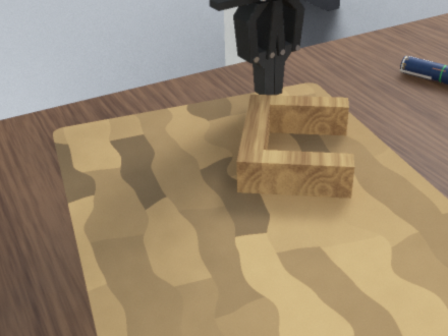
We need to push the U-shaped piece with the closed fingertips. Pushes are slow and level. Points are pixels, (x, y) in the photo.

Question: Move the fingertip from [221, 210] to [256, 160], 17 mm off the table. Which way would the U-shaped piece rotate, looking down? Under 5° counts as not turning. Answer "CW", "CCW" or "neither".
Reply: neither
